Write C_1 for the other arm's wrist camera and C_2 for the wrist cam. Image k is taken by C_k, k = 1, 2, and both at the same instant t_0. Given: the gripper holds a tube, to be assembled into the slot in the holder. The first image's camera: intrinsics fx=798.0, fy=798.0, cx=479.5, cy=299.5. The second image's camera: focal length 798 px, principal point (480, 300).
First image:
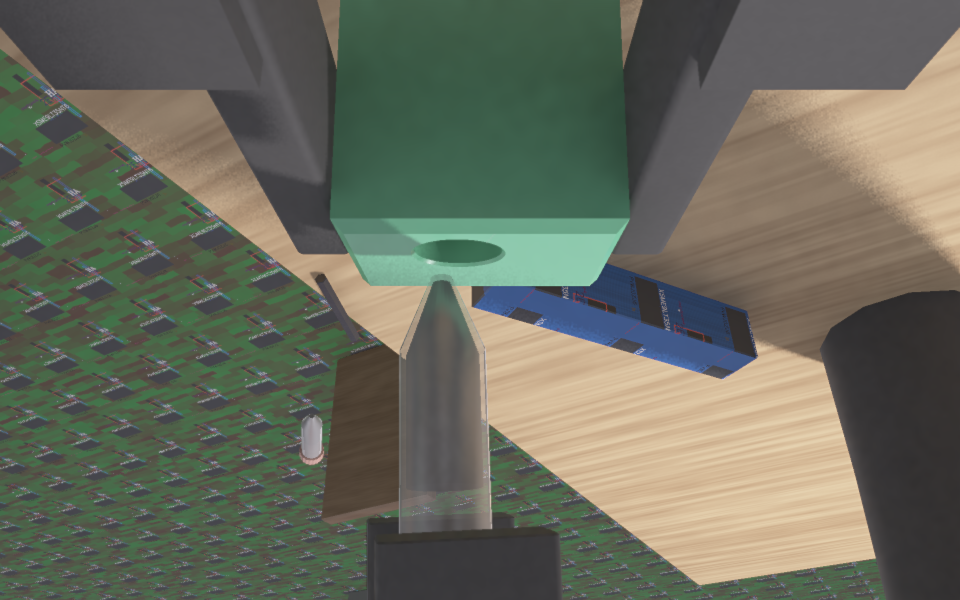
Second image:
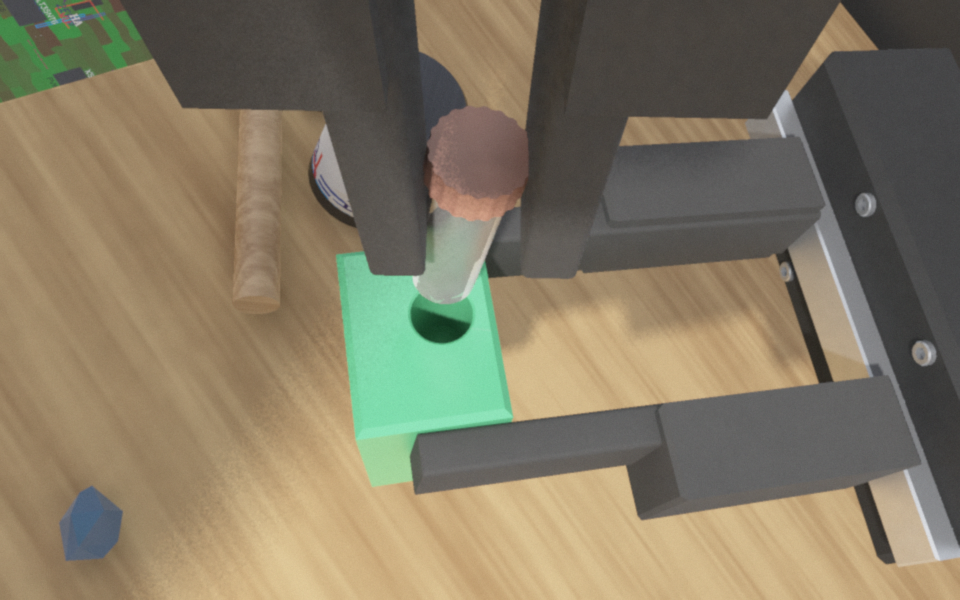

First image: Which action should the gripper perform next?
Swing the tube's tail end 5.5° to the far side, pivoting on its tip. Shift the tube 2.2 mm right and 0.6 mm to the near side. Then slide it straight in.
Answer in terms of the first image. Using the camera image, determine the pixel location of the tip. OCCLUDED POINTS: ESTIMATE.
(441, 277)
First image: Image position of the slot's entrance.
(458, 253)
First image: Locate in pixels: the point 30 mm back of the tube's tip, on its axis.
(445, 506)
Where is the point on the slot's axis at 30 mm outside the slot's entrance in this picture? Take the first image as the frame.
(456, 481)
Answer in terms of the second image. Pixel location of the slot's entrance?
(441, 313)
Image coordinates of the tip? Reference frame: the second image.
(437, 295)
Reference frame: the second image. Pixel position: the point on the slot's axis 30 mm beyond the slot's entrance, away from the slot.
(445, 240)
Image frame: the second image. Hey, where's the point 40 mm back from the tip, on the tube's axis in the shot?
(469, 189)
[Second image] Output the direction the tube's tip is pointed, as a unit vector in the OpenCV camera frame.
[-0.16, 0.37, 0.92]
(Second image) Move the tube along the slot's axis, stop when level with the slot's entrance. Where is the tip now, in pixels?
(437, 302)
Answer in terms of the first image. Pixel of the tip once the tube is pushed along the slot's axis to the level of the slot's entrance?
(441, 255)
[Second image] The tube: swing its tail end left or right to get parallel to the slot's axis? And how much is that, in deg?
Left, 5.6°
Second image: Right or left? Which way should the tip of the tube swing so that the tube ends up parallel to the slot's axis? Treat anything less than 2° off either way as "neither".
Right
